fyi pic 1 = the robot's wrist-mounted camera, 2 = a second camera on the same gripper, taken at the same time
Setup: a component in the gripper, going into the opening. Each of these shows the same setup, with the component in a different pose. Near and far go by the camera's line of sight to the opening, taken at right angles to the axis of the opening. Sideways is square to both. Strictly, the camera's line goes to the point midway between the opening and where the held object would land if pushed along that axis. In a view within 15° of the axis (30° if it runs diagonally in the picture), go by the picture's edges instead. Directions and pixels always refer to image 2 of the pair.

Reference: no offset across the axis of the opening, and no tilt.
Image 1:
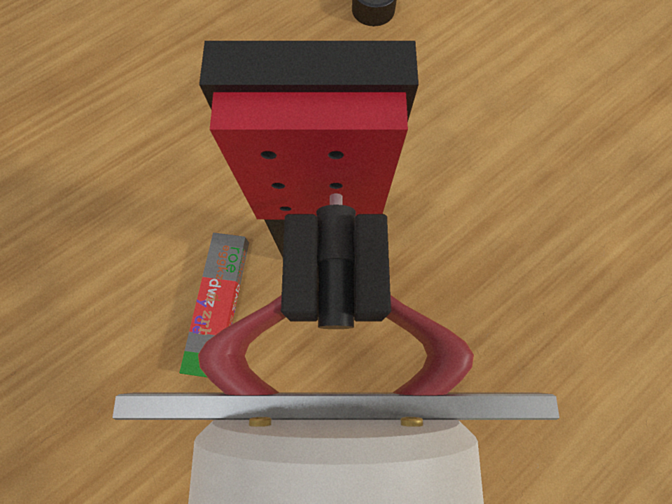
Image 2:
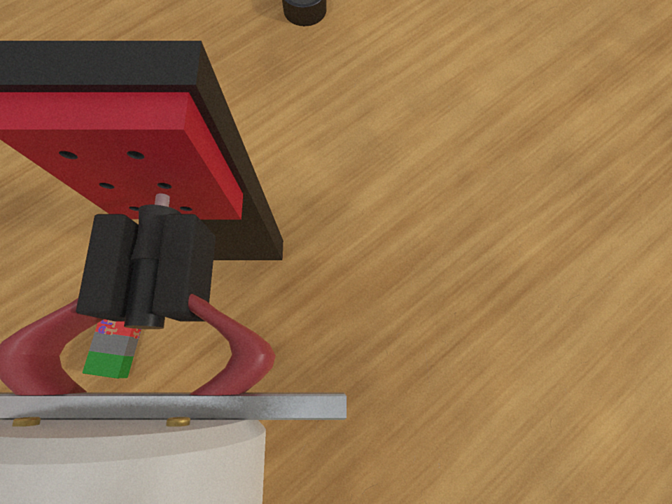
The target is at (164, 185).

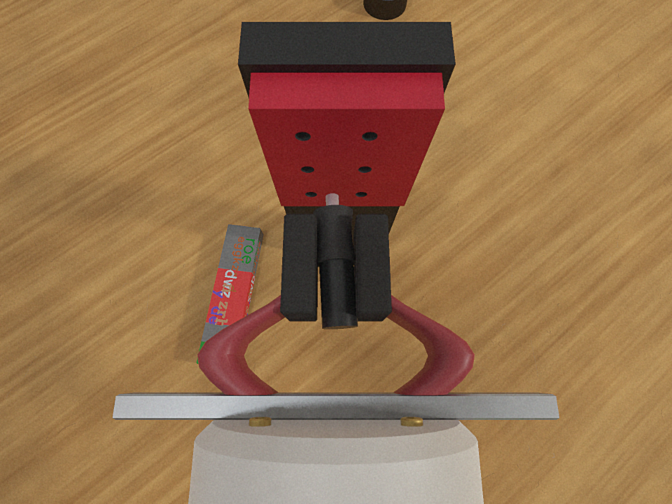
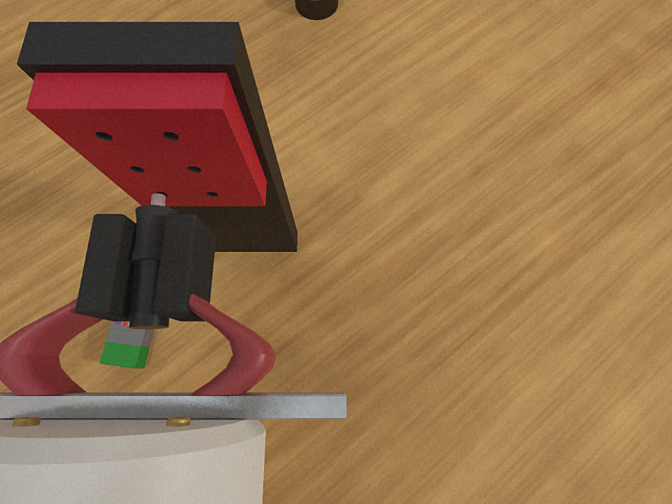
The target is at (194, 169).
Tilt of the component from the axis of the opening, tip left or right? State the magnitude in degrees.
4° left
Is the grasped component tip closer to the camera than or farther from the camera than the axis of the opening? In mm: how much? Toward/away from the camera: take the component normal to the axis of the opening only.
4.8 mm farther
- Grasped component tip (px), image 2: (158, 196)
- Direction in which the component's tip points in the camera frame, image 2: [-0.06, -0.96, 0.27]

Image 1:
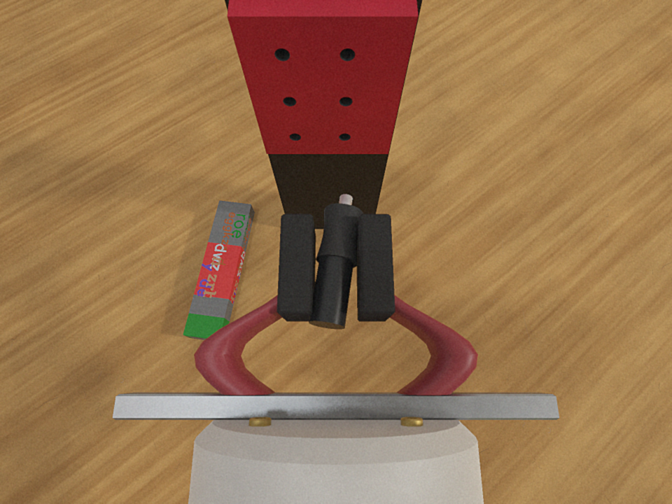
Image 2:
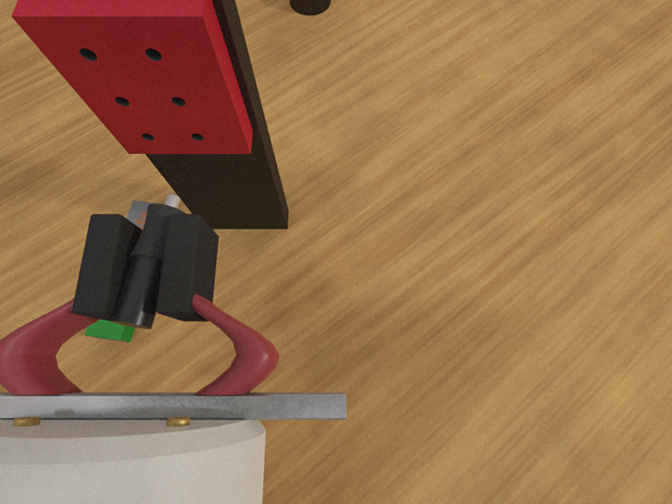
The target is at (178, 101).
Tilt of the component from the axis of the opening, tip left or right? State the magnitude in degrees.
7° right
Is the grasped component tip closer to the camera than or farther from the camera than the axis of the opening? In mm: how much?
6.7 mm farther
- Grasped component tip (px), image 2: (174, 197)
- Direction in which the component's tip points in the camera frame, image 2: [0.14, -0.93, 0.35]

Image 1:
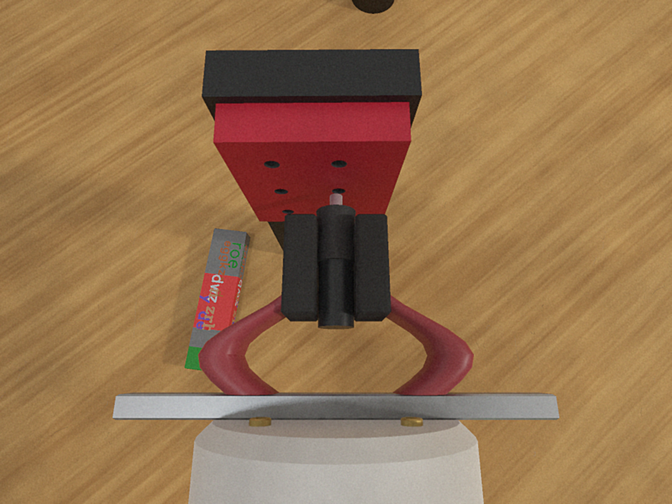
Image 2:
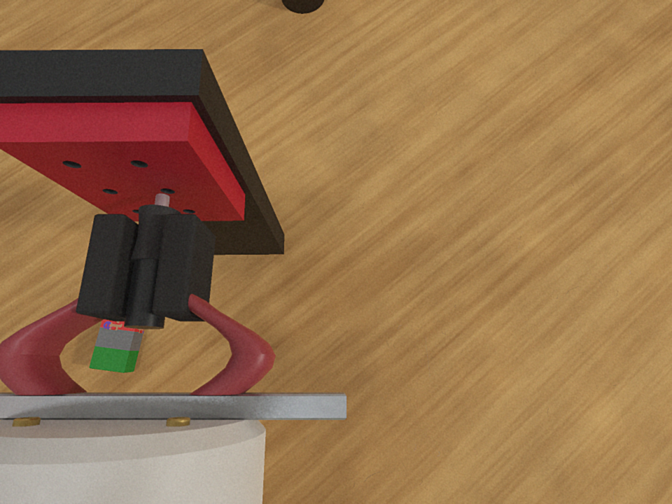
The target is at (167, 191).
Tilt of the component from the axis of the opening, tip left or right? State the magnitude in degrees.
1° right
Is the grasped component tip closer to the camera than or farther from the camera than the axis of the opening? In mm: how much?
0.5 mm closer
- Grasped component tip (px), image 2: (163, 196)
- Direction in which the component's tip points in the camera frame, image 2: [0.00, -0.96, 0.29]
